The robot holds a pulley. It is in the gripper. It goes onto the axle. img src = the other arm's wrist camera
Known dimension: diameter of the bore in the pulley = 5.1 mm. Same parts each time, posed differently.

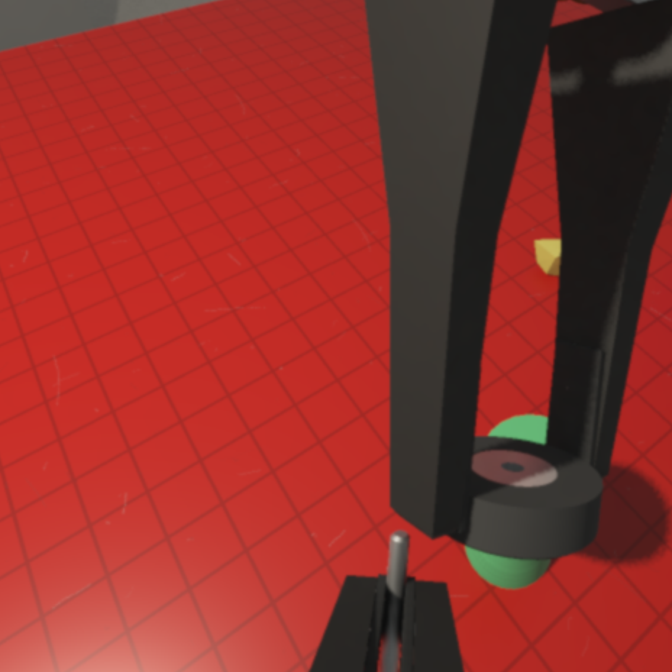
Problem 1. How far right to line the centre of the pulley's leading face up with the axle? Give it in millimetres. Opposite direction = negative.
-22
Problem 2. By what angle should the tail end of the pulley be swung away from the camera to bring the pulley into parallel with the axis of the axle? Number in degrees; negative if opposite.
0
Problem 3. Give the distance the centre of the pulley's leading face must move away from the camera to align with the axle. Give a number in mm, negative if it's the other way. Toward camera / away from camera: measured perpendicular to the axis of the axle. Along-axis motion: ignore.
-6

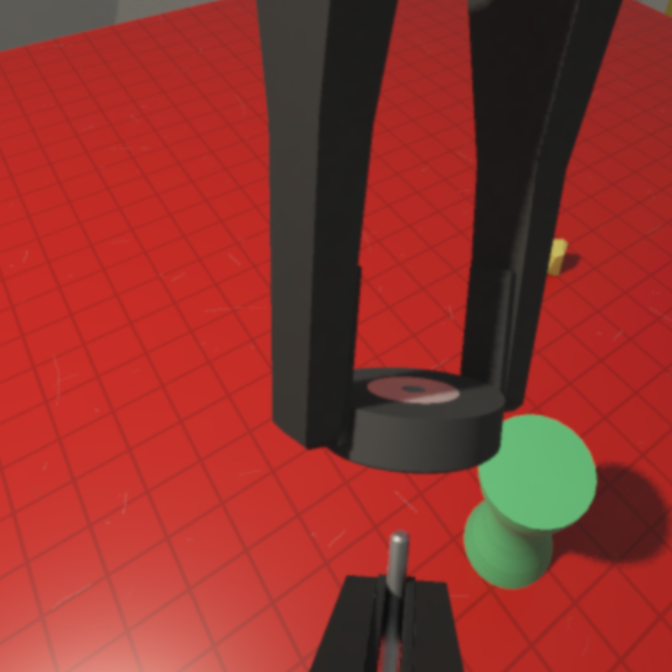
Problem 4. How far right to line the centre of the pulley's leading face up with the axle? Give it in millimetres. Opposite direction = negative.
0
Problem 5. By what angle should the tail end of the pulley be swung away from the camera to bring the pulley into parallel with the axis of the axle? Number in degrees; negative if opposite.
0
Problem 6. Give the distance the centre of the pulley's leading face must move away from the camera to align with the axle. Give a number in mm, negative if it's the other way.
0

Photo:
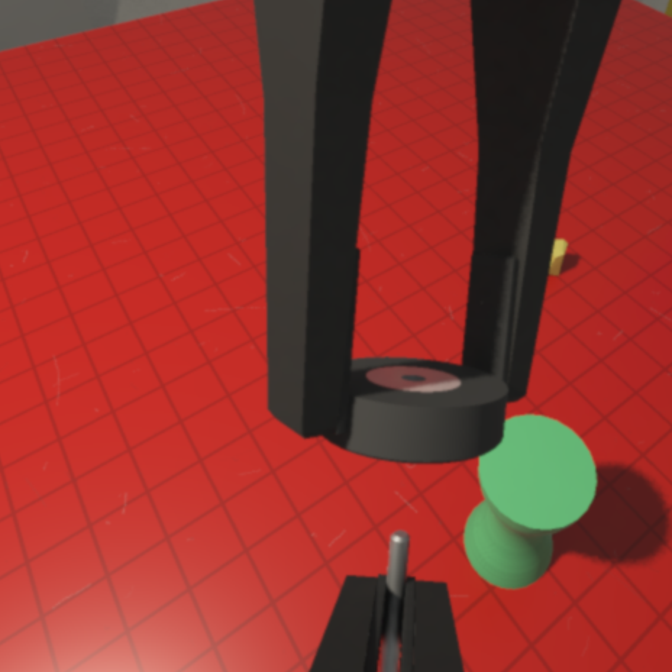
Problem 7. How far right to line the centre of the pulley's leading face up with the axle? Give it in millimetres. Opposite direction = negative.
0
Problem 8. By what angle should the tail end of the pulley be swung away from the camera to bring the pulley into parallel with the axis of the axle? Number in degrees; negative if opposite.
0
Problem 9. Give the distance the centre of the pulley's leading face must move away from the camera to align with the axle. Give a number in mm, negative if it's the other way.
3

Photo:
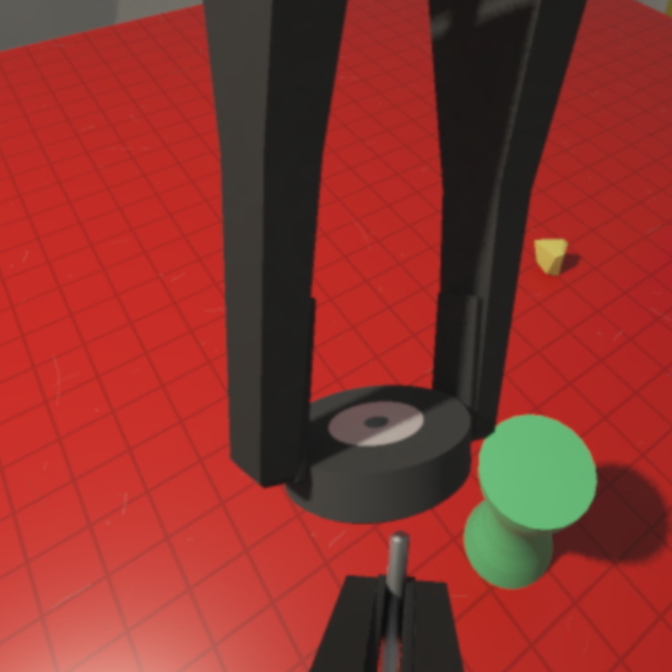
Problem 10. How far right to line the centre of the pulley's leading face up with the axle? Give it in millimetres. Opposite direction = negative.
6
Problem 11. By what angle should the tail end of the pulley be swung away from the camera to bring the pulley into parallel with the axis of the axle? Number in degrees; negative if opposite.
8
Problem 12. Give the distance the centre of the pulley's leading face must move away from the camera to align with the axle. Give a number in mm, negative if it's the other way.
2
